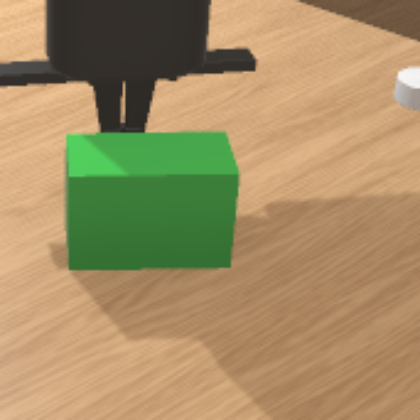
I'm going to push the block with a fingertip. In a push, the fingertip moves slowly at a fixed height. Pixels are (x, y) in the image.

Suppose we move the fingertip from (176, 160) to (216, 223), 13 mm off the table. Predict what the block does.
It slides, and turns clockwise by about 35° (seen from above).
